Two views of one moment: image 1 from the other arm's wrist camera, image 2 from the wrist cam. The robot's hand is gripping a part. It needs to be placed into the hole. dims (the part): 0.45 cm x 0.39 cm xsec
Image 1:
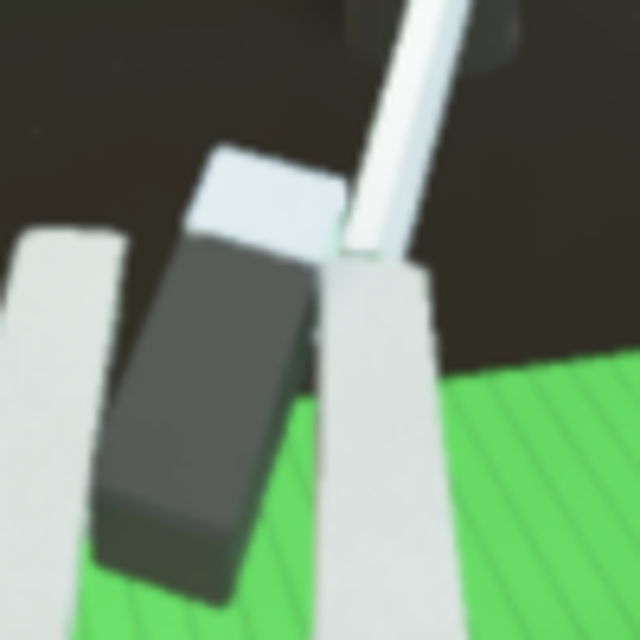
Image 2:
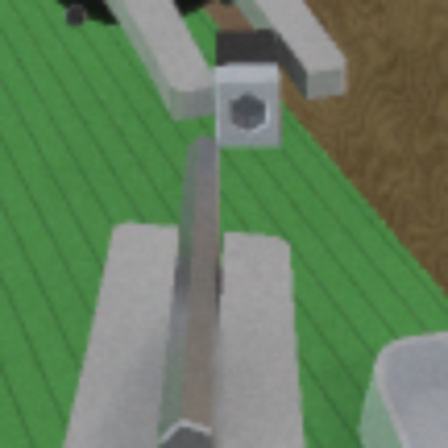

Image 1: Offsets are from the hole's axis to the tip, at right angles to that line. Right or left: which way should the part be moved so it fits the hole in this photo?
left
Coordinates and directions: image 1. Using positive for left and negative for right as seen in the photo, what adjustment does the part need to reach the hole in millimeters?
+6 mm
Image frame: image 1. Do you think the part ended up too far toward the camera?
No
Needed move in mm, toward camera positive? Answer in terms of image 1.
4 mm
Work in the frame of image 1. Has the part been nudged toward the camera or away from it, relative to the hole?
Away from it
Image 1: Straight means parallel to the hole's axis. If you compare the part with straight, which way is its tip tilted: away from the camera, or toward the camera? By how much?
Away from the camera, 4 degrees
